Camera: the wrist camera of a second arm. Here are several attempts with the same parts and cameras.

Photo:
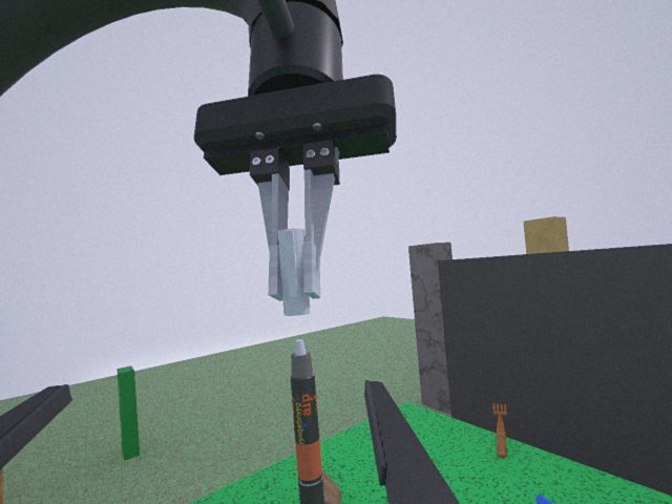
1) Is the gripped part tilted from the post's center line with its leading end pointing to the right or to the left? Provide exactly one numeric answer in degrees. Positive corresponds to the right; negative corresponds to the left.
-0.2
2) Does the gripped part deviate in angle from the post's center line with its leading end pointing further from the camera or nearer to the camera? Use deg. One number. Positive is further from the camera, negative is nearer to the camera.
-1.6
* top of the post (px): (299, 340)

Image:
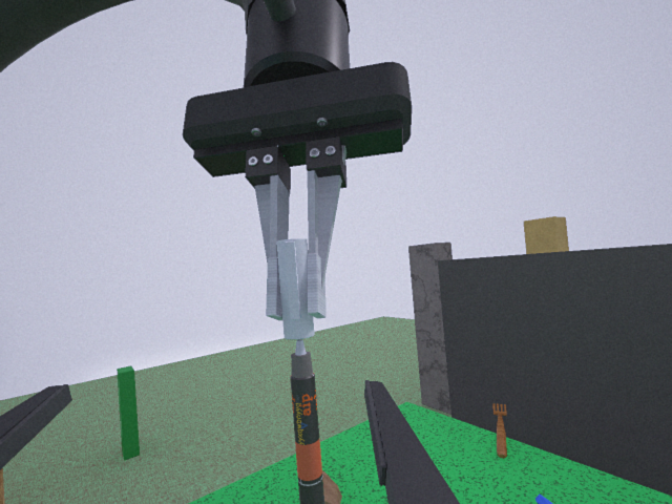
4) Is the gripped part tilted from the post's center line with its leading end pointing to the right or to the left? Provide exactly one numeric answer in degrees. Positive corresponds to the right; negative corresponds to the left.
0.0
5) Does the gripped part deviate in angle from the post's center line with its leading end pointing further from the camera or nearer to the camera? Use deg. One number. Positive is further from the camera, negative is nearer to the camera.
0.0
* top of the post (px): (299, 340)

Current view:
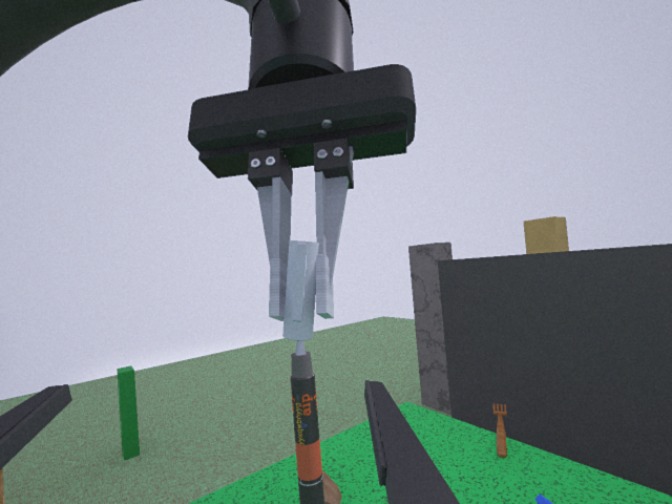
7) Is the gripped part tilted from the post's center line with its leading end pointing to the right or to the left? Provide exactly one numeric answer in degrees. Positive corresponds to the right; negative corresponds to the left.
-8.5
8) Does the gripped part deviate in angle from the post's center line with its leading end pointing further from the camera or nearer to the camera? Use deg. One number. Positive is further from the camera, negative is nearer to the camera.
2.6
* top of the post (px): (299, 340)

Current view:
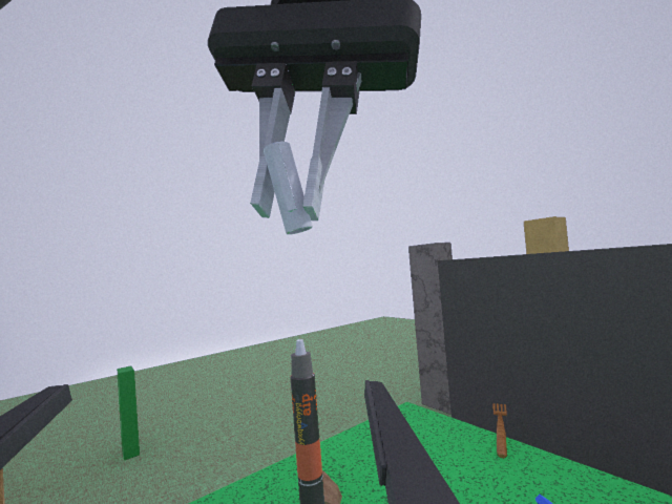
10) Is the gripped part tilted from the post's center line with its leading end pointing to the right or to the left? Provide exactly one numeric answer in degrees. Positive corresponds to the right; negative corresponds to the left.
10.7
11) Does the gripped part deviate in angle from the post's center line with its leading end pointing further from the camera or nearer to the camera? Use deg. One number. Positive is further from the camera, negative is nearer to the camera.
-2.6
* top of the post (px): (299, 340)

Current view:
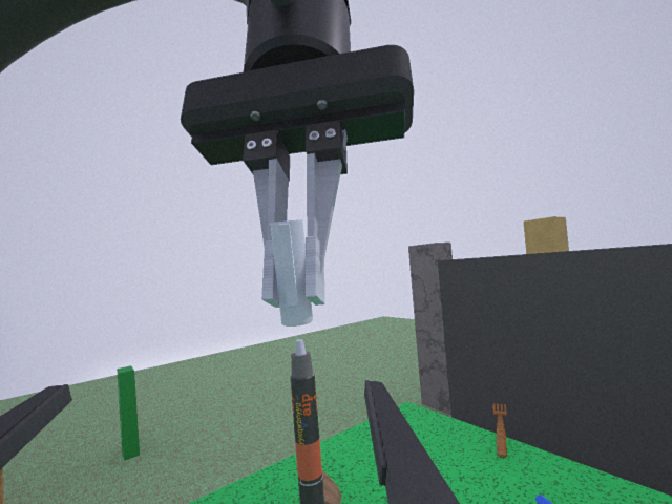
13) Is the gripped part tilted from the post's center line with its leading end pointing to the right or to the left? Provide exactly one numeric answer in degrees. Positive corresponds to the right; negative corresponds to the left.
1.6
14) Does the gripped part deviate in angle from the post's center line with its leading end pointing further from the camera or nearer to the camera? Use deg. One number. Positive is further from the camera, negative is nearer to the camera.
5.9
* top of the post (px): (299, 340)

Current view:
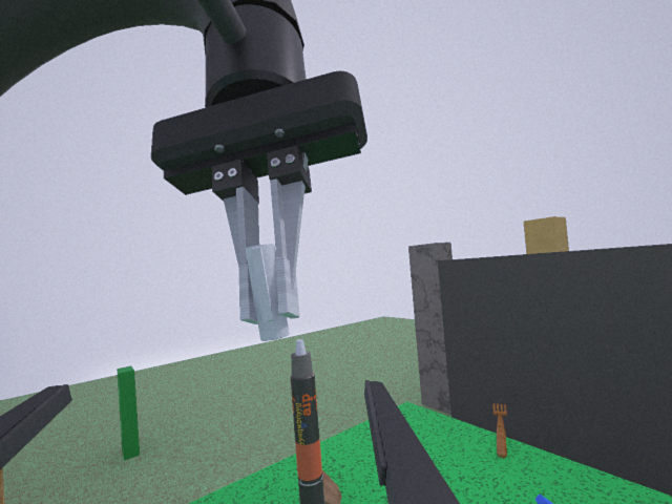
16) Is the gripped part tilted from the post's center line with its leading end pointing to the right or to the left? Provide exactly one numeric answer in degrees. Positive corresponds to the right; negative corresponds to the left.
5.3
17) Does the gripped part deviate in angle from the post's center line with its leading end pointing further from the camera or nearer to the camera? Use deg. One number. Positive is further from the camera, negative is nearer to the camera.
-2.2
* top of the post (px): (299, 340)

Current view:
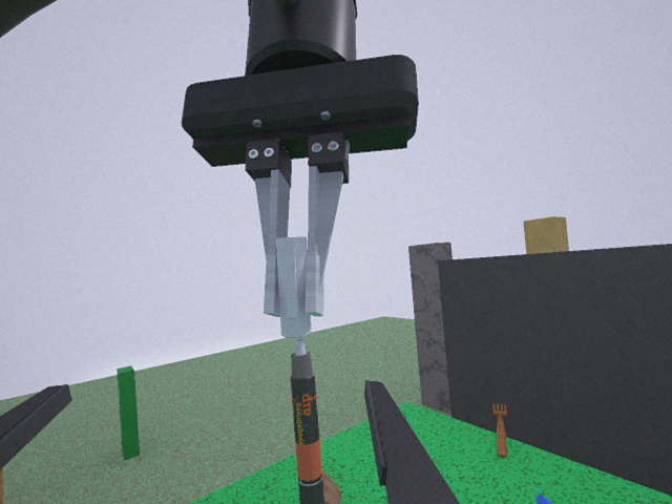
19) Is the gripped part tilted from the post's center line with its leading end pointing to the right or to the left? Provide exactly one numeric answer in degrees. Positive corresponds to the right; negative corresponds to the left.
-1.4
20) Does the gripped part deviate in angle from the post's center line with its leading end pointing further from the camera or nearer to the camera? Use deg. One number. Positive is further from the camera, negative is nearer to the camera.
3.3
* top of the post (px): (299, 340)
